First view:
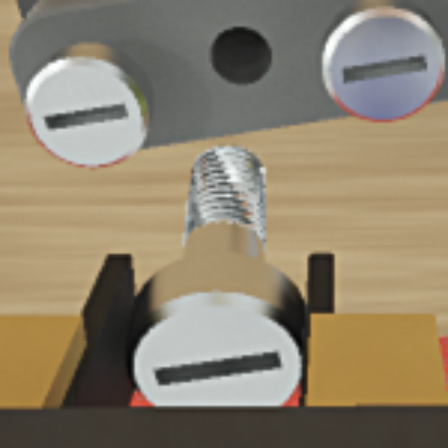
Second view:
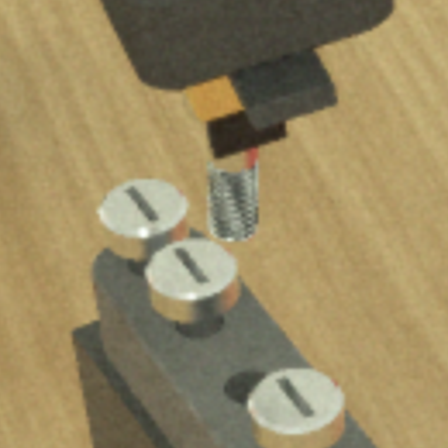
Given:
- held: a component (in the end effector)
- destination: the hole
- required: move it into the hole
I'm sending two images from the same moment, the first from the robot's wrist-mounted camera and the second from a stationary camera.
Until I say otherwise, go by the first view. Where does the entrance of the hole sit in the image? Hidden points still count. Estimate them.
[241, 56]
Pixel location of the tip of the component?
[228, 174]
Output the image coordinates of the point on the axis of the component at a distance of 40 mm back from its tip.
[219, 351]
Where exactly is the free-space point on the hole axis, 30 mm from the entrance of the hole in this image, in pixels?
[229, 117]
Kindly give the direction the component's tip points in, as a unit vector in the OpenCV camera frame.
[-0.08, -0.56, 0.82]
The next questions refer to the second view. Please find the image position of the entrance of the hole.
[249, 387]
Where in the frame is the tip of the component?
[233, 229]
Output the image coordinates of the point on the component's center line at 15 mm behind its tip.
[232, 175]
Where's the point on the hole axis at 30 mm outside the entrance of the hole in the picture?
[237, 295]
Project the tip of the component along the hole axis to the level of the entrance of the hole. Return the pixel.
[252, 383]
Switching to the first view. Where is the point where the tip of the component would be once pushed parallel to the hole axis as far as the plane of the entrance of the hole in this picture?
[246, 61]
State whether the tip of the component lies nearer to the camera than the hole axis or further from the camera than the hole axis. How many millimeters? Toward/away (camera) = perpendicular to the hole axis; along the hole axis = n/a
Further, 0.9 mm
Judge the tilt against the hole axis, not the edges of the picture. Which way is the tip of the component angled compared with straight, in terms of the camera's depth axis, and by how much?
Toward the camera, 6°
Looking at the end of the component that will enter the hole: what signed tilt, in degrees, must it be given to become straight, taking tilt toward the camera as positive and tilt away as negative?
-6°
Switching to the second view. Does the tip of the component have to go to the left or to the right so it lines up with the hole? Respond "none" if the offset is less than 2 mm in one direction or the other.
none
